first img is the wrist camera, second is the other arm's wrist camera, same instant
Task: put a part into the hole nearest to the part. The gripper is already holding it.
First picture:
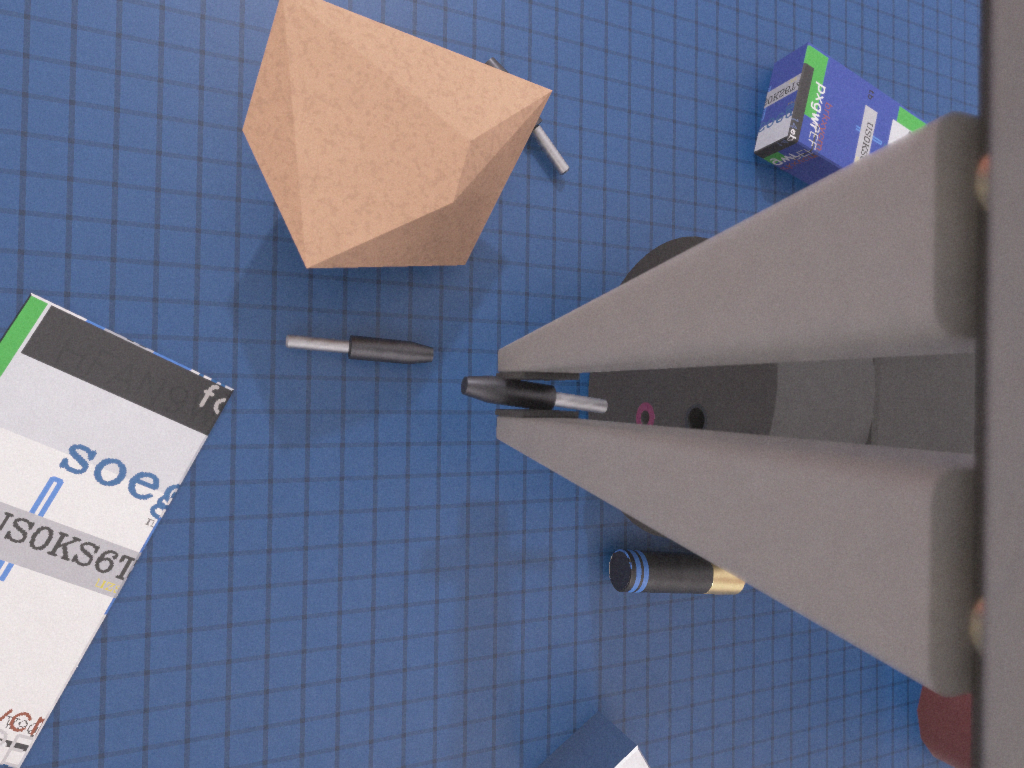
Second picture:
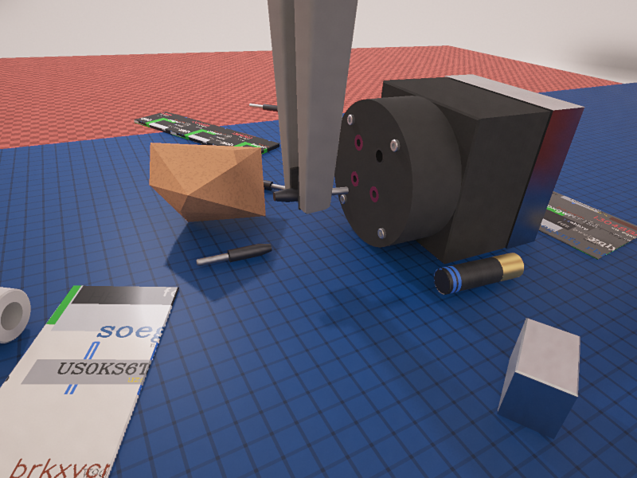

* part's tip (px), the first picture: (605, 406)
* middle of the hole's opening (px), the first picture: (645, 417)
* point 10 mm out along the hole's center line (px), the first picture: (616, 415)
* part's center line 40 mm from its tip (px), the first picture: (475, 387)
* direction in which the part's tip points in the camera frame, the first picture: [0.90, 0.14, 0.42]
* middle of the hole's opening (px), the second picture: (374, 194)
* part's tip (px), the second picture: (347, 190)
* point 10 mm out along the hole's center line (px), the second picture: (359, 196)
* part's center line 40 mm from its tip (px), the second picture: (279, 196)
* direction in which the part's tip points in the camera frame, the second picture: [0.92, -0.12, 0.37]
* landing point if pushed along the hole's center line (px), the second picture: (372, 186)
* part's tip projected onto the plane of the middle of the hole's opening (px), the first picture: (653, 410)

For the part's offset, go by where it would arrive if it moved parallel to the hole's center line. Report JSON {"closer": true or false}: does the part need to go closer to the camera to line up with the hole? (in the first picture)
{"closer": false}

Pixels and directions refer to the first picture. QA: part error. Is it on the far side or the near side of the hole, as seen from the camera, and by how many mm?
Near side, 4 mm

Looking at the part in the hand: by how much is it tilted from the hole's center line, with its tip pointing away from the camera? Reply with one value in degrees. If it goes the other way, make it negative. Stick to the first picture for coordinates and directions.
3

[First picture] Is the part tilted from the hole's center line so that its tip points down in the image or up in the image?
down

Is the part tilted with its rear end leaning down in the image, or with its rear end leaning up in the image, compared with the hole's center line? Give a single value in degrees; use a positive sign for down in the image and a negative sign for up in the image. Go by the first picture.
-4

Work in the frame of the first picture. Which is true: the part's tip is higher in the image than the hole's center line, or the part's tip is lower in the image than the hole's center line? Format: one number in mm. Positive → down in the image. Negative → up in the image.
-2

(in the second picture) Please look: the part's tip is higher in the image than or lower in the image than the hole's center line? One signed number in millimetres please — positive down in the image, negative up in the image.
-5

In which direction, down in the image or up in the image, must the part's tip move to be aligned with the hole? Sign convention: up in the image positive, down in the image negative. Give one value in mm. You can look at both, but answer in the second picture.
-5

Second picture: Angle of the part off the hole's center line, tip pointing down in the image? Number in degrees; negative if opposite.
4

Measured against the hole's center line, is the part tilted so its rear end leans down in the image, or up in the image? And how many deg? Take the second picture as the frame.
up, 4°
